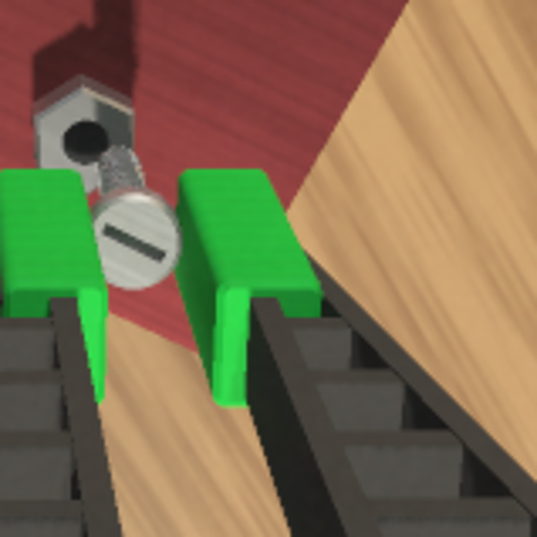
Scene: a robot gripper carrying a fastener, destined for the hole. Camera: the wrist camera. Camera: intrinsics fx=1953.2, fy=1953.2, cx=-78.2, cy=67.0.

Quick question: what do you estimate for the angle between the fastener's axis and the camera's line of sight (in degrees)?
14°
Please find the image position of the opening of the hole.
(85,142)
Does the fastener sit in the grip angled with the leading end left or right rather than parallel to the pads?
Right
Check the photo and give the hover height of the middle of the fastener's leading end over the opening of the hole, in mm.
1 mm
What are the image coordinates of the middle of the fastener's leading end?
(118,167)
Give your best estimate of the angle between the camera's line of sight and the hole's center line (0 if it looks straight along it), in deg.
18°
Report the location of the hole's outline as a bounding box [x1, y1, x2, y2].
[62, 120, 109, 164]
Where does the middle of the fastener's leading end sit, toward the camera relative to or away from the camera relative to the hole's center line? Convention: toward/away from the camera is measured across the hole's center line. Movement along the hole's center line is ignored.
Away
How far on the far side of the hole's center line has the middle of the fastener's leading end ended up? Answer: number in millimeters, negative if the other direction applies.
+3
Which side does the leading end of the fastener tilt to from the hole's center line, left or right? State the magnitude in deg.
Right, 1°
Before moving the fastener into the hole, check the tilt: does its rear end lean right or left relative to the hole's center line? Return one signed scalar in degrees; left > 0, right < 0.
+1
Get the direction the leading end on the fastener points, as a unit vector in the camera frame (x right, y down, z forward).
[0.05, -0.19, 0.98]
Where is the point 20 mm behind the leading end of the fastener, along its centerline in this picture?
(130,226)
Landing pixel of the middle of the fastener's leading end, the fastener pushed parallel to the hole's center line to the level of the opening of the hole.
(117,164)
